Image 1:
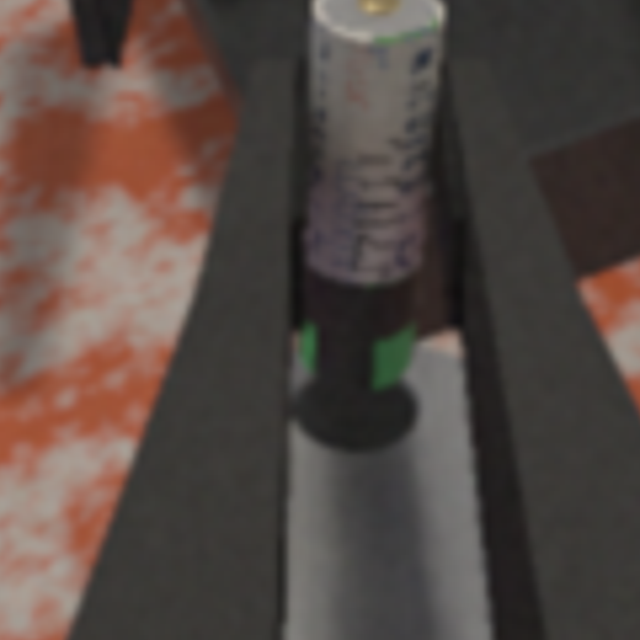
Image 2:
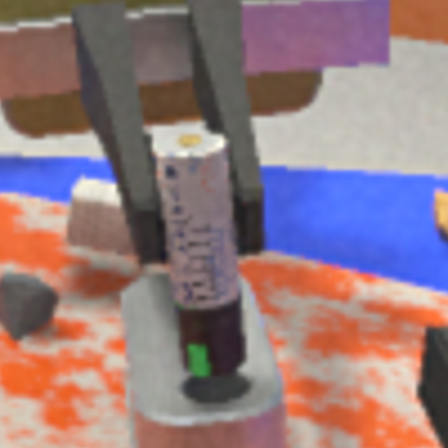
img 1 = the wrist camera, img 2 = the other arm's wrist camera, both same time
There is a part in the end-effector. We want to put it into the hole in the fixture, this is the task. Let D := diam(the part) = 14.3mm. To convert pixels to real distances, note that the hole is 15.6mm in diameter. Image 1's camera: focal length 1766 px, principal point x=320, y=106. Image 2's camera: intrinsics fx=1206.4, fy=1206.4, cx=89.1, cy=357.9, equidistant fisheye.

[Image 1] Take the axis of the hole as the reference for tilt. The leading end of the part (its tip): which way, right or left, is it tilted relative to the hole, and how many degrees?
Left, 2°
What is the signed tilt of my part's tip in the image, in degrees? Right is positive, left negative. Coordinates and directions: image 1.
-2°
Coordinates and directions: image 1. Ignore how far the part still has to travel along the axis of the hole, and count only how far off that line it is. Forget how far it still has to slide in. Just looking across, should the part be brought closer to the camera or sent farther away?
closer
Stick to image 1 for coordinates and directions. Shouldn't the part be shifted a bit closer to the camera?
Yes
